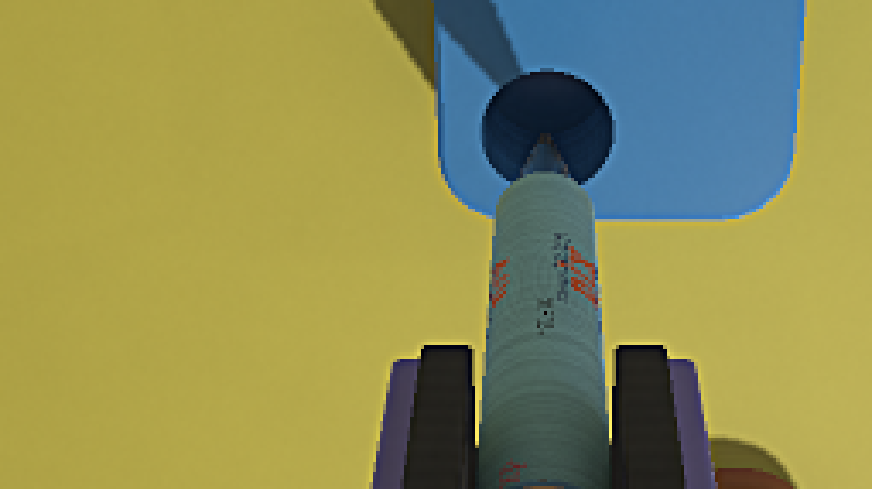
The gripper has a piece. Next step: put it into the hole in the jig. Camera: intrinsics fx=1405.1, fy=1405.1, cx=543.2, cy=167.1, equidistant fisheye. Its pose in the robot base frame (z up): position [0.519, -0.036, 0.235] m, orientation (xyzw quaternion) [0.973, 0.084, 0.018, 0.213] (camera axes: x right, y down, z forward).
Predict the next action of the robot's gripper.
It's lined up and straight, so guide it straight in.

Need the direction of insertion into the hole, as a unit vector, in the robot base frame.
[0.00, 0.00, -1.00]

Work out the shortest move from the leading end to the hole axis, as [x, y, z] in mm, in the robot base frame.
[0.4, 0.0, 0.0]

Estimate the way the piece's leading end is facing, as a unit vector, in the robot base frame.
[0.00, 0.00, -1.00]

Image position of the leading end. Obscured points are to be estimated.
x=545, y=136

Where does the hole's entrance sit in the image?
x=547, y=133

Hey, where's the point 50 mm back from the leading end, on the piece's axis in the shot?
x=544, y=291

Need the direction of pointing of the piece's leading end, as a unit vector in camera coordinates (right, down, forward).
[0.00, -0.41, 0.91]

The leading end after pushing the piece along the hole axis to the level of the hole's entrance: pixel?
x=545, y=132

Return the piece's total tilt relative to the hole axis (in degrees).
0°
